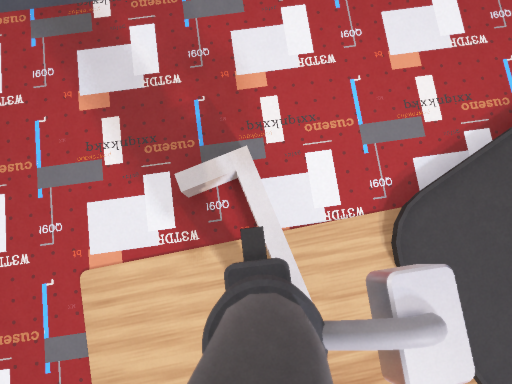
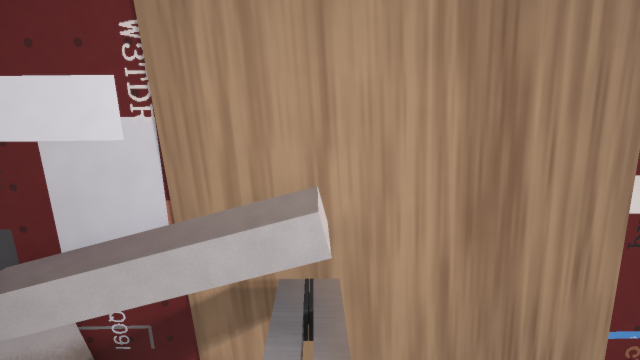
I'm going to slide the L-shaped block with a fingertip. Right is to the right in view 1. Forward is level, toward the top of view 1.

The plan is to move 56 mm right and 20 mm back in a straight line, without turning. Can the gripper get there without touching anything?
No
